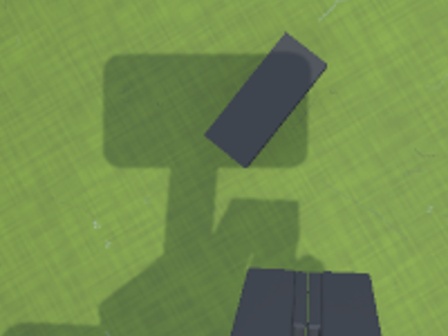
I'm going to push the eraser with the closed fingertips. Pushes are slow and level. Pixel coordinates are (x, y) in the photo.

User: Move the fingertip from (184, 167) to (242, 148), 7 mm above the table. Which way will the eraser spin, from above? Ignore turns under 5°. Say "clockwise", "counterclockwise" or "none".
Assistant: counterclockwise
